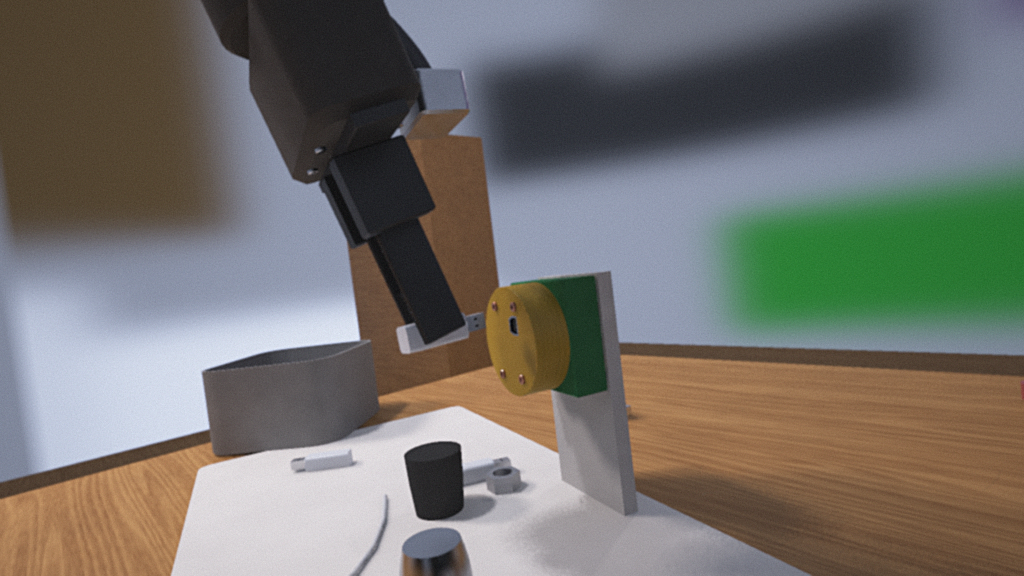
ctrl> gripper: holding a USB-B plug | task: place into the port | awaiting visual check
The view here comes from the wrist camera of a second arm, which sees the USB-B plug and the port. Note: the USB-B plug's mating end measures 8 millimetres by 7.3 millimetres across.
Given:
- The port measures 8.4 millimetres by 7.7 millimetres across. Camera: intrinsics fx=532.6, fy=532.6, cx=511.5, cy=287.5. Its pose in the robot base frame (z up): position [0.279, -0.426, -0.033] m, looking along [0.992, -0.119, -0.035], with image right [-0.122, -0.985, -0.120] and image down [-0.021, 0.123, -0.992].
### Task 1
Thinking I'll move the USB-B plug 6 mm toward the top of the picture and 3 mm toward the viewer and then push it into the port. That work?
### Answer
Not yet. That move goes the wrong way. Swing the USB-B plug's rear end 4° toward the top of the picture and 10° away from the viewer, pivoting on its leading end. Turn it 3° clockwise, as seen from its rear end. Shift the USB-B plug 6 mm toward the bottom of the picture and 3 mm toward the viewer. Then slide it straight in.

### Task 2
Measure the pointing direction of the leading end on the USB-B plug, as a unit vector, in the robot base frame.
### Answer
[0.50, -0.87, 0.06]

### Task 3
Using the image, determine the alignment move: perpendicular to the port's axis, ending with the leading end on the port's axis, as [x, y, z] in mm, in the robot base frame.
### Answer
[-3.7, -1.3, -5.2]

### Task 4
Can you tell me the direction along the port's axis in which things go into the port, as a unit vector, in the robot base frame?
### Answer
[0.33, -0.94, 0.00]

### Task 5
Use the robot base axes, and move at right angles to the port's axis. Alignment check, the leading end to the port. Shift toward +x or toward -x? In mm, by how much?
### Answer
4 mm -x

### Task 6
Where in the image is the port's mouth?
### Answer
[513, 325]

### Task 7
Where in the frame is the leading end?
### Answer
[481, 320]

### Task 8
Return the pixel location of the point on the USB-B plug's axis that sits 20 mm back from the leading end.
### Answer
[448, 328]

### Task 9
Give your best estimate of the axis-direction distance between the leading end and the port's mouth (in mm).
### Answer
16

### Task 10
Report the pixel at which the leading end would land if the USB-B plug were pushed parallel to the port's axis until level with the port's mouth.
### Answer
[508, 315]

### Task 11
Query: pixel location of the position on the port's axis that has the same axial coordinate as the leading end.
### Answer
[485, 330]
